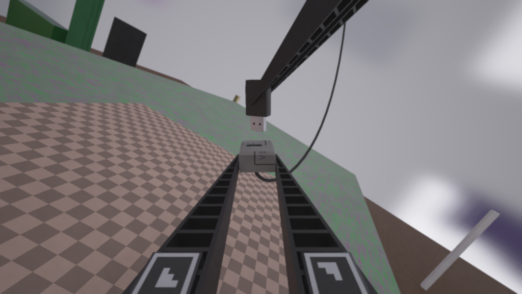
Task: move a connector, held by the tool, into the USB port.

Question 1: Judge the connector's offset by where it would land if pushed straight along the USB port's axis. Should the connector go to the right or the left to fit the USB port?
It should go to the left.
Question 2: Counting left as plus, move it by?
4 mm
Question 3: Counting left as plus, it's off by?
-4 mm
